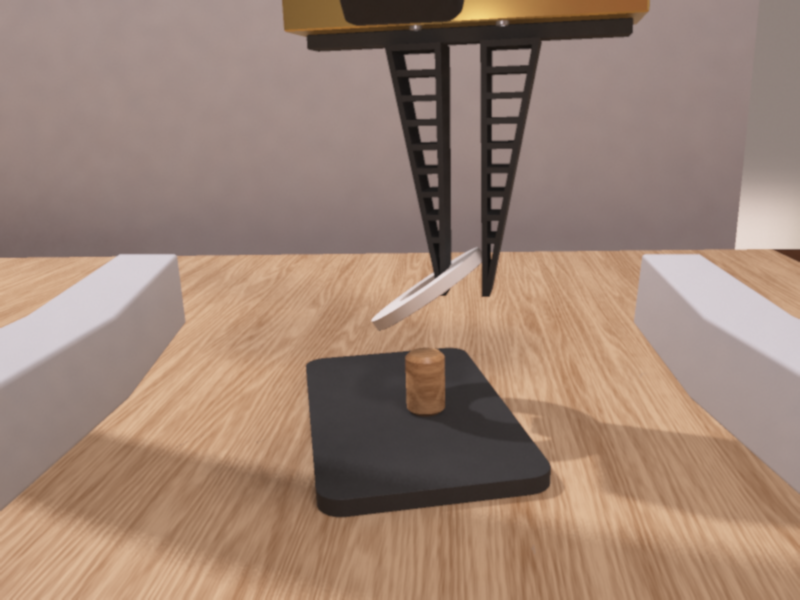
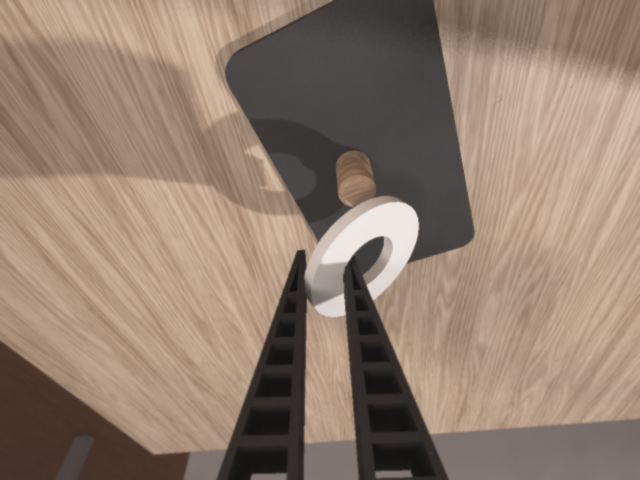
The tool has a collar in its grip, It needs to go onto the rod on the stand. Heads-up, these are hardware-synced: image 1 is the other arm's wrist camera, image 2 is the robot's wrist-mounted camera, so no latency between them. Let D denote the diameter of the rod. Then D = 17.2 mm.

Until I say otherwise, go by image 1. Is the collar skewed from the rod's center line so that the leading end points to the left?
No
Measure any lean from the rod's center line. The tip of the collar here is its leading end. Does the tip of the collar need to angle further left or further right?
Further left
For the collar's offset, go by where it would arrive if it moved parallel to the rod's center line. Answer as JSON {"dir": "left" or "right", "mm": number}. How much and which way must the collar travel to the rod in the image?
{"dir": "left", "mm": 3.5}
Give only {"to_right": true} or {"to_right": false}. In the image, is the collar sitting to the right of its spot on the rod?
{"to_right": true}
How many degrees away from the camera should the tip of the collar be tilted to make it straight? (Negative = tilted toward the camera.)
9°
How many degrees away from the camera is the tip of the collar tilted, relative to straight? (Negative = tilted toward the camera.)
-9°
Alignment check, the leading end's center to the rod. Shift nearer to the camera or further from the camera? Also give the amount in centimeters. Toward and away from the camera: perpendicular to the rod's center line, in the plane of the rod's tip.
Nearer, 1.74 cm
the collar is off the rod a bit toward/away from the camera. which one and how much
away, 17.4 mm
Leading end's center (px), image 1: [431, 293]
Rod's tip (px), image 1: [424, 352]
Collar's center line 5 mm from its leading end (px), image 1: [425, 284]
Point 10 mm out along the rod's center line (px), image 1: [424, 330]
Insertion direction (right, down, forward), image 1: [0.03, 0.96, 0.27]
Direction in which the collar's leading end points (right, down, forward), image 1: [0.57, 0.82, 0.09]
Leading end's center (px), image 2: [360, 256]
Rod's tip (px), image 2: [357, 194]
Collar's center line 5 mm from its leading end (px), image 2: [367, 263]
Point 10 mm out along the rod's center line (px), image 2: [359, 206]
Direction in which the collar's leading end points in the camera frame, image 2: [-0.57, -0.54, 0.62]
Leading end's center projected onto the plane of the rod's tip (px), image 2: [355, 225]
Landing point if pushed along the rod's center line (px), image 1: [432, 339]
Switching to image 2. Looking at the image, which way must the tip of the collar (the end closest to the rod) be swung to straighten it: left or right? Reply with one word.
right
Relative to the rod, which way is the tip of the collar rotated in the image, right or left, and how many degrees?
Left, 33 degrees
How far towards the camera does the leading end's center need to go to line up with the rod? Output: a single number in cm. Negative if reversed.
1.75
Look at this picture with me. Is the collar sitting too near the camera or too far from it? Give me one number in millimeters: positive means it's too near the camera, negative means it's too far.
-17.5 mm
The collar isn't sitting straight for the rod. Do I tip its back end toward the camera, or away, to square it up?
Toward
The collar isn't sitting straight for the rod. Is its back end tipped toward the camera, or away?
Away
